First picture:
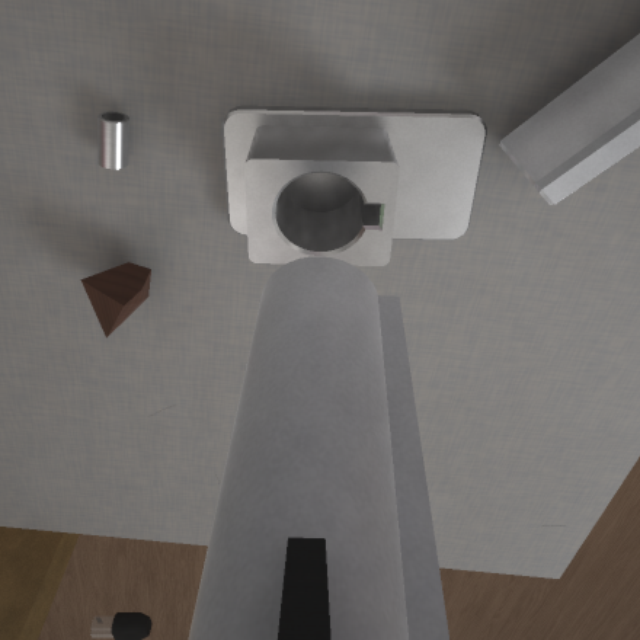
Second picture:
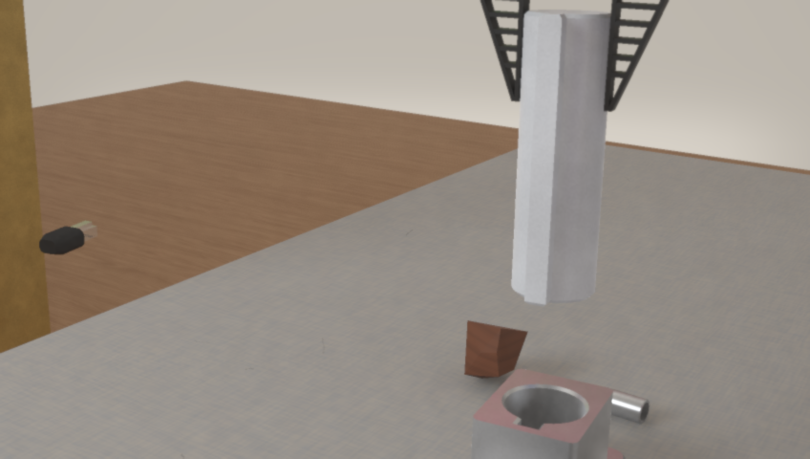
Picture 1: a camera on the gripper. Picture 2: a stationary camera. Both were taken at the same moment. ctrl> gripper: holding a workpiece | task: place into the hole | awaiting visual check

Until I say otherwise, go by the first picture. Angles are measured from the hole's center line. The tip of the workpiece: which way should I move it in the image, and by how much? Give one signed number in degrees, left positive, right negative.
2°
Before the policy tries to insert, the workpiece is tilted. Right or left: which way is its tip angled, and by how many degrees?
Right, 2 degrees
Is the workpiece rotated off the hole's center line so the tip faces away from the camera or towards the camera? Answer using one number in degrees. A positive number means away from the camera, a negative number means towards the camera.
-1
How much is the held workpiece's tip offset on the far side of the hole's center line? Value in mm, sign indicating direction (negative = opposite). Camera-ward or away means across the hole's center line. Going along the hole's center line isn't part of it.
0.1
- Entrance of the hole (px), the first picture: (320, 215)
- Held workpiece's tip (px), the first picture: (319, 301)
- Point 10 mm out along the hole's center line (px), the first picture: (320, 232)
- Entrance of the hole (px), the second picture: (545, 403)
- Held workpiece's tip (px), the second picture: (552, 290)
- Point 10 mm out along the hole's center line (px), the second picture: (546, 376)
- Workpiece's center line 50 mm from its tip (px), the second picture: (561, 142)
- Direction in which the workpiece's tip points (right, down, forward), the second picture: [-0.02, 0.97, 0.26]
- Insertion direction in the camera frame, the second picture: [-0.02, 0.95, 0.30]
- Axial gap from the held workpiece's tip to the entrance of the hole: 41.4 mm
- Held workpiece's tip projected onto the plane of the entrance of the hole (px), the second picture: (544, 403)
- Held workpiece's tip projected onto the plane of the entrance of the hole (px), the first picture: (320, 215)
